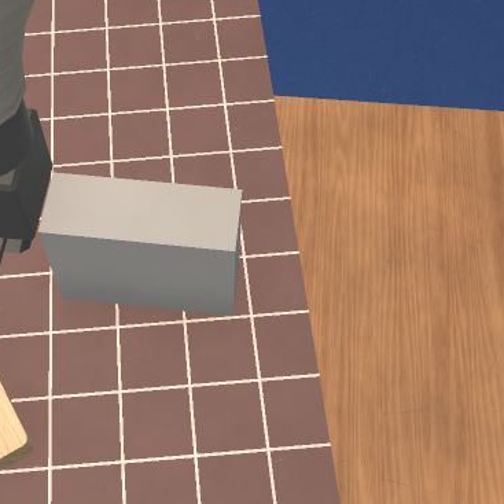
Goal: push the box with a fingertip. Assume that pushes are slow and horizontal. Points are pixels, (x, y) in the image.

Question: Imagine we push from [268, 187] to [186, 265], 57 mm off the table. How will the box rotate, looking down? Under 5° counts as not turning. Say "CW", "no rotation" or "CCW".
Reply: CW
